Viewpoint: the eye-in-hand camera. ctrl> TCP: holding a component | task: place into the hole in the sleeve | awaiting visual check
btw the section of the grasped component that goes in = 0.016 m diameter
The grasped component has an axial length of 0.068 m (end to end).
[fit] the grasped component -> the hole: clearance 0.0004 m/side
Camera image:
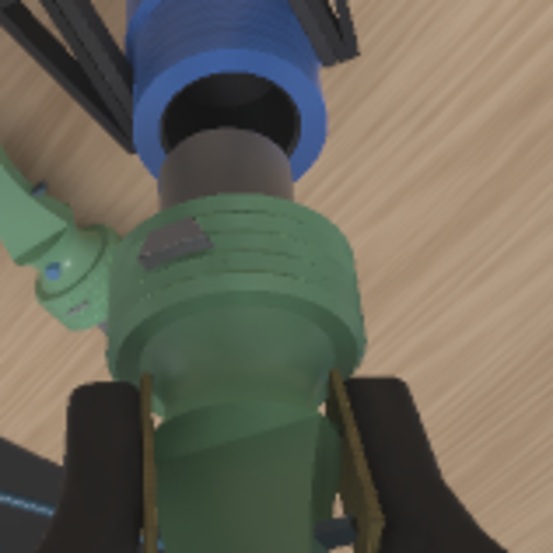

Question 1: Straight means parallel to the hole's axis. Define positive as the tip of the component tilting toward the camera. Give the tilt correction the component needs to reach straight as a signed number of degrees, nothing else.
-6
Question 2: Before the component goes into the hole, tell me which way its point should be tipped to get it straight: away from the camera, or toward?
Away
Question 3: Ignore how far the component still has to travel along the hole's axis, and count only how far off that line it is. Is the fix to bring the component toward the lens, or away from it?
Away from the lens, 1.5 mm.
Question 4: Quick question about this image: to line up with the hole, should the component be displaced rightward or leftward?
It should be displaced rightward.
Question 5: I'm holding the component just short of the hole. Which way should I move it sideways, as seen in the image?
Right.
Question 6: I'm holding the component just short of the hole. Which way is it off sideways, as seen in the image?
Left.
